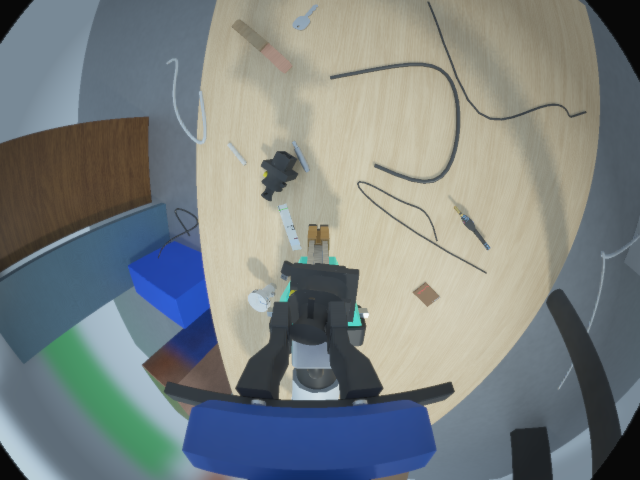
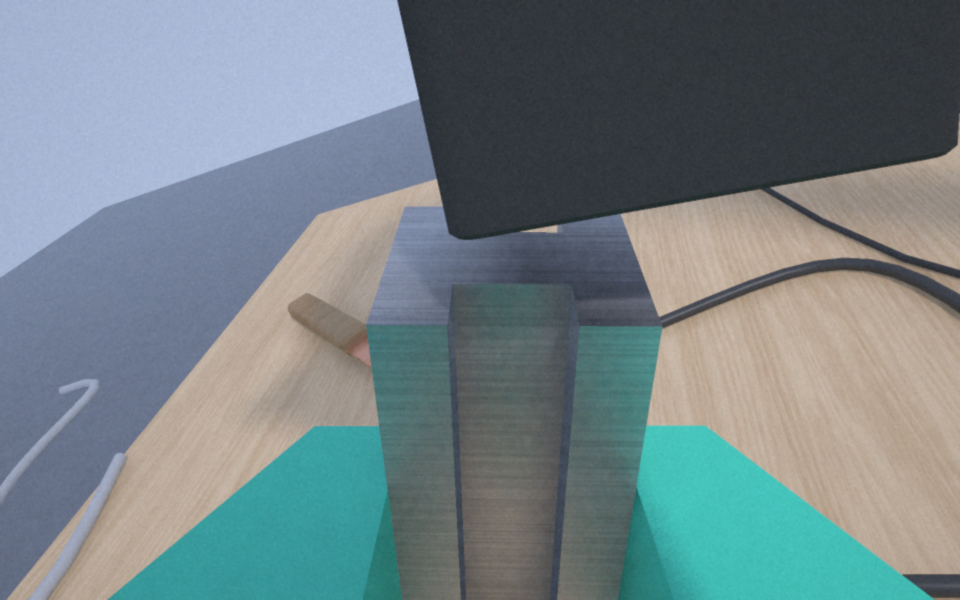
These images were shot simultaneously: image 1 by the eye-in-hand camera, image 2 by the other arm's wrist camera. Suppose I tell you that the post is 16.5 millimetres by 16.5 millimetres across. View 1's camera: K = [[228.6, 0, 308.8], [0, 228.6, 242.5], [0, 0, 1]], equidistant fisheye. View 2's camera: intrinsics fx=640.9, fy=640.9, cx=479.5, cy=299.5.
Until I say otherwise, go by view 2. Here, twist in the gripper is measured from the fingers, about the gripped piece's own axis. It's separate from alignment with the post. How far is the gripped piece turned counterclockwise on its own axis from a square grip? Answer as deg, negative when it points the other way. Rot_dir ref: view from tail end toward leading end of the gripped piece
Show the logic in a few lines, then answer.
Across its leading end, its midline runs from [465, 195] to [847, 124]
Square in the fingers, that would run from [465, 197] to [843, 124]
So it's rolled about 2° clockwise
Final answer: -2
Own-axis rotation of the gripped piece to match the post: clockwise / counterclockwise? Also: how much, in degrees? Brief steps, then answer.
Across its leading end, its midline runs from [465, 195] to [847, 124]
Matched to the post, that would run from [465, 196] to [846, 124]
So it's rolled about 0°
Final answer: 0°
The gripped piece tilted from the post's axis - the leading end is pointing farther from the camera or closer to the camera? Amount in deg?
10° closer
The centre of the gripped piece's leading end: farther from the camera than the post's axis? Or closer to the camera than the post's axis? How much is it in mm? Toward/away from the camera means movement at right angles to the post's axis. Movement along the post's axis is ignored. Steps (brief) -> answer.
View 2: leading end at [649, 161], post at [511, 256]
View 1: leading end at [329, 279], post at [317, 274]
Let g be the gap along the axis, d the offset away from view 2's camera, and s the offset to the right in view 2
s ≈ 8.3 mm
In view 2 it looks 5.9 mm out along the axis: 0.88 g + 0.46 d - 0.05 s = 5.9
In view 1 it looks 3.1 mm out along the axis: 0.53 g - 0.84 d + 0.11 s = 3.1
Solving: g = 6.4 mm, d = 1.4 mm
Final answer: 1.4 mm farther
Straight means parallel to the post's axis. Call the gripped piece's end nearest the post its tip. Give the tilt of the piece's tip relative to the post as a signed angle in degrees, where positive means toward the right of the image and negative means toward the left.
+12°
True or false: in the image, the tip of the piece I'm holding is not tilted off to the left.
True
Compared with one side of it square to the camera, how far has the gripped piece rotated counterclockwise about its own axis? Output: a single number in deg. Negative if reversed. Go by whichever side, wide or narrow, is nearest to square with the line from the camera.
9
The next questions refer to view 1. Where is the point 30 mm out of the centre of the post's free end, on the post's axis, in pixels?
[317, 299]
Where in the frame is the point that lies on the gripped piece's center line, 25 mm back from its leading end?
[323, 293]
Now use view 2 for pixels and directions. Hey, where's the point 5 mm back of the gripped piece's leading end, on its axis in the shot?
[640, 77]
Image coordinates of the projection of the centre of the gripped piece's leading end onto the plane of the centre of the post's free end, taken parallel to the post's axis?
[637, 253]
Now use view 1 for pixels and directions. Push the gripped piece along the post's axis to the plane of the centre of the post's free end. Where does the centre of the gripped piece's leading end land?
[328, 274]
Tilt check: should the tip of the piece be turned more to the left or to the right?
left
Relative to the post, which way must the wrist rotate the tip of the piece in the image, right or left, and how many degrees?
Left, 10 degrees
